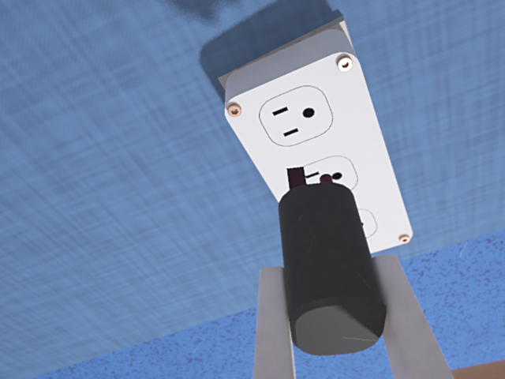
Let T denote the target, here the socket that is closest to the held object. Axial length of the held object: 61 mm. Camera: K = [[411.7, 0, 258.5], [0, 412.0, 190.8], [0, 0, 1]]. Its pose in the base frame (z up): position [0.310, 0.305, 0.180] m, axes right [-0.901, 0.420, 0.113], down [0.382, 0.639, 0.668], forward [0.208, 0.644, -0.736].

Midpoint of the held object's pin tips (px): [309, 179]
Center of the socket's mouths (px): [296, 117]
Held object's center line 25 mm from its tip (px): [319, 230]
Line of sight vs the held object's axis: 43.5°
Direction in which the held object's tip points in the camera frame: [-0.04, -0.70, 0.72]
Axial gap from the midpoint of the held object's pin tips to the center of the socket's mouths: 40.9 mm
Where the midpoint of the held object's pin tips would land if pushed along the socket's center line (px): [298, 117]

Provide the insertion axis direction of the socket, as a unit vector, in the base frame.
[-0.08, 0.00, -1.00]

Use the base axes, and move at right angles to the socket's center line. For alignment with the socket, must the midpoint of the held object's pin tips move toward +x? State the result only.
Yes

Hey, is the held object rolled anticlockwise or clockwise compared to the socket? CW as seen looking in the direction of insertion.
Clockwise

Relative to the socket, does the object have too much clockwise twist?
Yes.

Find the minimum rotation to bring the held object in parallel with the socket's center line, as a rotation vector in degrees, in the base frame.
[0, 0, 0]

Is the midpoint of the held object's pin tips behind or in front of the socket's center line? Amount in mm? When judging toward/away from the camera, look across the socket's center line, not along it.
0.1 mm in front
